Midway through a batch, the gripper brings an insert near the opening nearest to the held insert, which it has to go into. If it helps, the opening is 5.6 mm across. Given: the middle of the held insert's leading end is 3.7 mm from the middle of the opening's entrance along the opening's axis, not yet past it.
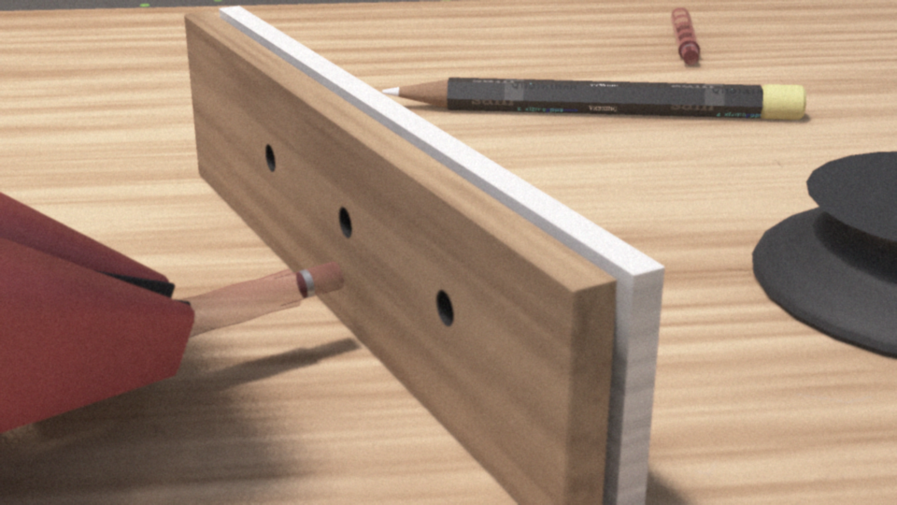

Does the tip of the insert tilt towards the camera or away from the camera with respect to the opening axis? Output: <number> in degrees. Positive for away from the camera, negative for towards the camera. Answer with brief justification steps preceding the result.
If it were straight, the insert would be seen about 70° from end-on
It's seen about 69° from end-on
Its rear end leans 70 - 69 = 1° towards the camera, so its tip points away from the camera
Final answer: +1
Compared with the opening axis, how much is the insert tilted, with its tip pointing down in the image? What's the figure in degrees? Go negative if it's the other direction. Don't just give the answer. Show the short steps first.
Tip at [338, 274]
20 mm back along its center line: [234, 304]
If it were straight, that would be at [233, 298]
The difference has a component of 5.8 px down in the image
At about 5.7 px/mm, that's 5.8 / 5.7 = 1.0 mm
Its rear end leans asin(1.0 / 20) = 3° that way, so its tip points up in the image
Final answer: -3
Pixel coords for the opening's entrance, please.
[345, 222]
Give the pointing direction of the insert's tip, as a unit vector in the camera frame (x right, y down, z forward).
[0.86, -0.25, 0.44]
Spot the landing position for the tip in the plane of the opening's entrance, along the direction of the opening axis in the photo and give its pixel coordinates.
[356, 270]
